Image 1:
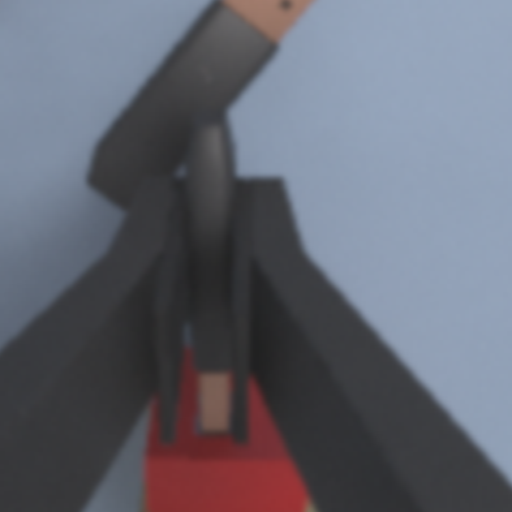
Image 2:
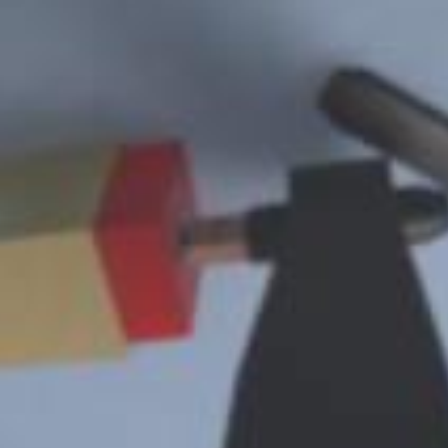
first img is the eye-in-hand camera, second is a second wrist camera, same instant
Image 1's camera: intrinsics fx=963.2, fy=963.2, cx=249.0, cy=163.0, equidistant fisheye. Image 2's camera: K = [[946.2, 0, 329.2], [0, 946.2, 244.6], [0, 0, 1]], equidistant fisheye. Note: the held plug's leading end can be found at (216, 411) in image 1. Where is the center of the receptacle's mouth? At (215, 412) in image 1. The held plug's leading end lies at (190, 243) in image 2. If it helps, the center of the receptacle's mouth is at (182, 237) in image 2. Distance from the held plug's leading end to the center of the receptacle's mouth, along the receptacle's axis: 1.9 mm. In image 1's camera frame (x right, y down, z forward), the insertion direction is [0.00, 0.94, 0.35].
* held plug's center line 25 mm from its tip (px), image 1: (213, 283)
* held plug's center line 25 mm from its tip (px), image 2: (314, 227)
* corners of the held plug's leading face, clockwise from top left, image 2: (191, 218), (195, 236), (189, 269), (184, 249)
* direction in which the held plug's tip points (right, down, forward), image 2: [-0.99, 0.13, 0.05]
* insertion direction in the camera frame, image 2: [-0.99, 0.13, 0.05]
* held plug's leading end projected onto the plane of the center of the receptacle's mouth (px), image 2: (180, 244)
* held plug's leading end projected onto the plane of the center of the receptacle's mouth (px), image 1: (216, 420)

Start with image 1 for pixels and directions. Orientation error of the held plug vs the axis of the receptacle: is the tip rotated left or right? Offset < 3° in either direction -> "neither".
neither

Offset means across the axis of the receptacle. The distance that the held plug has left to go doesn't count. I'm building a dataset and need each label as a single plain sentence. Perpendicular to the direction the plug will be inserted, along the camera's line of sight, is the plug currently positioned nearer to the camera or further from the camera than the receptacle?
It is positioned nearer to the camera.

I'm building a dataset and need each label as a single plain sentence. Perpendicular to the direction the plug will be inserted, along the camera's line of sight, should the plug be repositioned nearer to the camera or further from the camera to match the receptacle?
It should be repositioned further from the camera.

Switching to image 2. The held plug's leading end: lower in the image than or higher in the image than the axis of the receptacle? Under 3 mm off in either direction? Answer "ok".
ok

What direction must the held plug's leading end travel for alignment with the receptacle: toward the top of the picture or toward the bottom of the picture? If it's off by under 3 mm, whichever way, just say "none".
none

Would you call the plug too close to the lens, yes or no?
Yes

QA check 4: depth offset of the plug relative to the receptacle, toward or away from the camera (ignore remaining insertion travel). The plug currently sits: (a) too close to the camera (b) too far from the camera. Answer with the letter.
a
